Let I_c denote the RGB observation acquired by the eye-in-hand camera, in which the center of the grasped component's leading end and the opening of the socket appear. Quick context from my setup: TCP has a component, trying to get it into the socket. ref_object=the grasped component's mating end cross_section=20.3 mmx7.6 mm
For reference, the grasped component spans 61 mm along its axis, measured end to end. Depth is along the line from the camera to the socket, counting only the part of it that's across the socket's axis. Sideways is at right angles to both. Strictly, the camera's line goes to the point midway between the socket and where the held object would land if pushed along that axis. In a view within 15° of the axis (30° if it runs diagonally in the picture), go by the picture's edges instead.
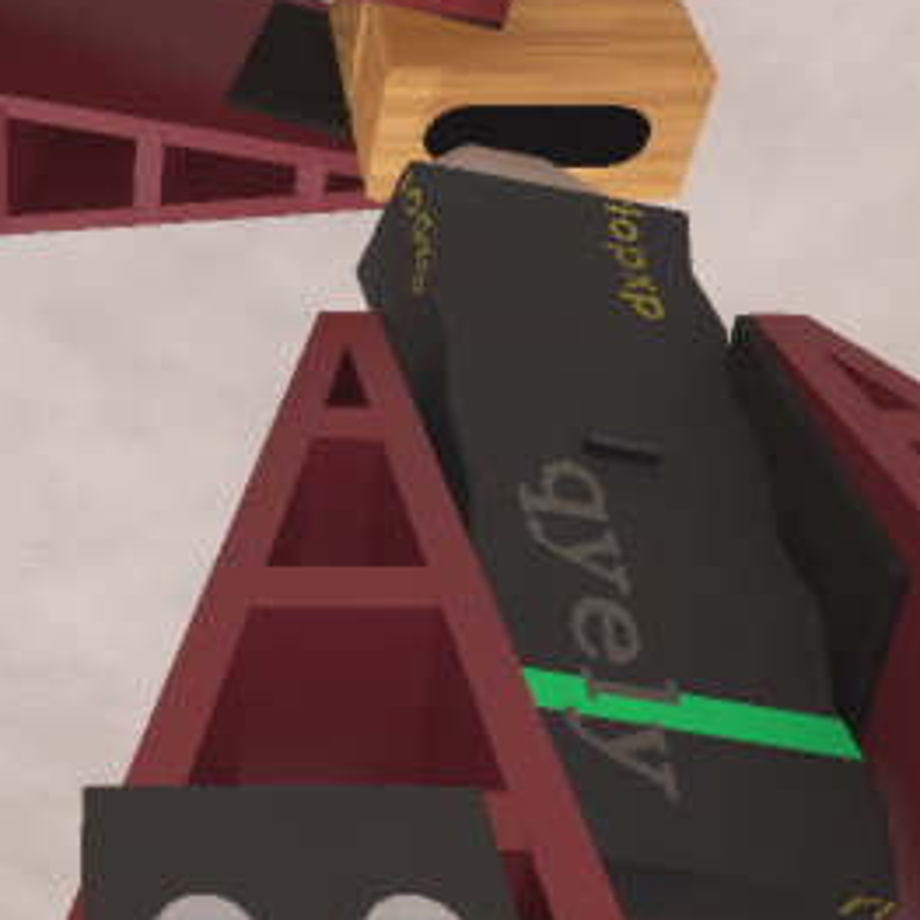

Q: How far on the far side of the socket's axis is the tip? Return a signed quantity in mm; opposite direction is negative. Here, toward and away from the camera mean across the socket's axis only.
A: -4.7
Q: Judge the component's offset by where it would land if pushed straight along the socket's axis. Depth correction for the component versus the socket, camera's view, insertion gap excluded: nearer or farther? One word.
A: farther
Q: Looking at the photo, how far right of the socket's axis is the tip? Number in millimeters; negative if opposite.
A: -3.7
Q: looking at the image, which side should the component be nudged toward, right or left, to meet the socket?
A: right
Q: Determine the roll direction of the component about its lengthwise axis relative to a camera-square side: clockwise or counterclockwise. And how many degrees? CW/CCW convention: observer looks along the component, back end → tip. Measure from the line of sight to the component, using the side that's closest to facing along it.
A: Clockwise, 29.6°
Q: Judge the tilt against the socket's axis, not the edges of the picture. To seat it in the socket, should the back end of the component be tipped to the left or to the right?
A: right
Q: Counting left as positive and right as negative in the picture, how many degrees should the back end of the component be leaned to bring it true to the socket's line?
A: -3.1°
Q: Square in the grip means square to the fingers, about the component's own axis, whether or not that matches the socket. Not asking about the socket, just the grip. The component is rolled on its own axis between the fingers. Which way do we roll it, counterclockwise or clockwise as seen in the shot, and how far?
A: Counterclockwise, 11.2°
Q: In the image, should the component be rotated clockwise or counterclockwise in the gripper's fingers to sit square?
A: counterclockwise
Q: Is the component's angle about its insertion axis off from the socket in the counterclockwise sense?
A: No.
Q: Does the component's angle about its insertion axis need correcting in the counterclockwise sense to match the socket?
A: Yes.
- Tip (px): (500, 166)
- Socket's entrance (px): (537, 136)
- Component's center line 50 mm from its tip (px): (626, 736)
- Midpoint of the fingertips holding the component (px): (546, 407)
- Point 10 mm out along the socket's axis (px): (564, 218)
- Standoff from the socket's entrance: 6.8 mm
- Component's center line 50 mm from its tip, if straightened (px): (673, 736)
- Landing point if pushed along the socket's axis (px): (484, 112)
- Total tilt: 3.3°
